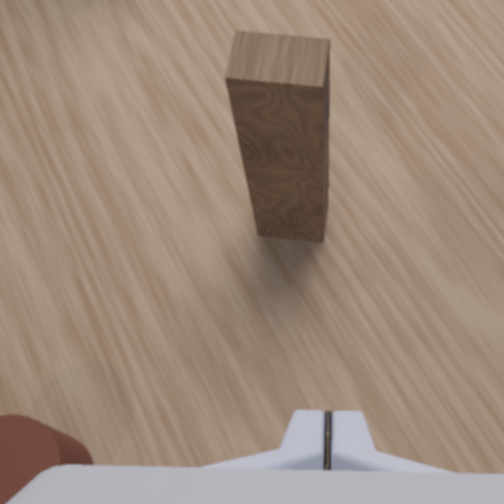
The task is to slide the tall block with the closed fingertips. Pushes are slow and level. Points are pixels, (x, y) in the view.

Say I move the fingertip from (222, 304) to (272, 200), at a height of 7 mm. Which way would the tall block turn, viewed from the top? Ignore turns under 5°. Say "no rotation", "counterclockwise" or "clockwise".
clockwise
